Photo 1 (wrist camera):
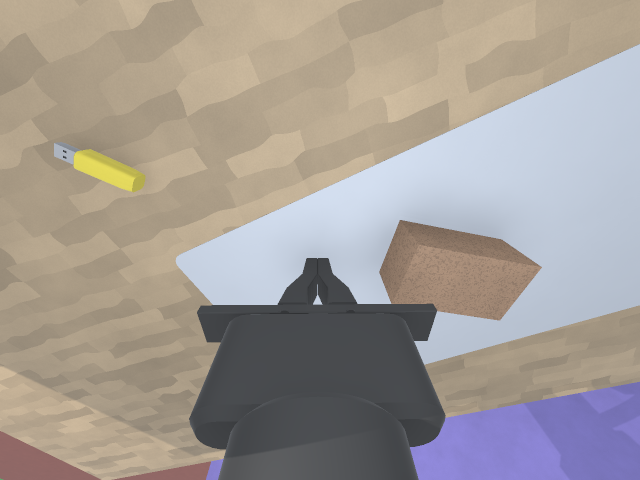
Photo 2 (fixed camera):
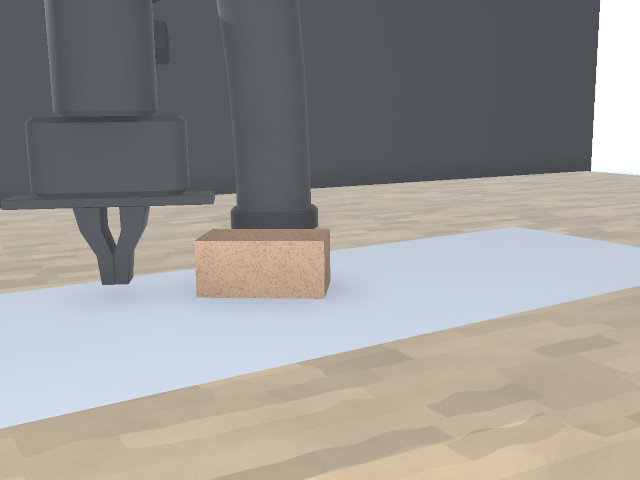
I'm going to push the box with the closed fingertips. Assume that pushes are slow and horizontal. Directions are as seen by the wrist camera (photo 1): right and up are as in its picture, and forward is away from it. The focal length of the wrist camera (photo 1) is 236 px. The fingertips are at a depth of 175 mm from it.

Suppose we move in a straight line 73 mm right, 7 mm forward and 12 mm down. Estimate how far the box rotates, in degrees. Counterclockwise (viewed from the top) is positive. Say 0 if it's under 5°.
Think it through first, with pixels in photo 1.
The push goes from [317, 268] to [412, 283].
In photo 1, it goes mostly right.
The center of mass is at [449, 270]. Projected to the push's height, it's at [444, 263].
The push's line passes below the center of mass.
Pushing right, below the center of mass, turns it counterclockwise.
Answer: 22
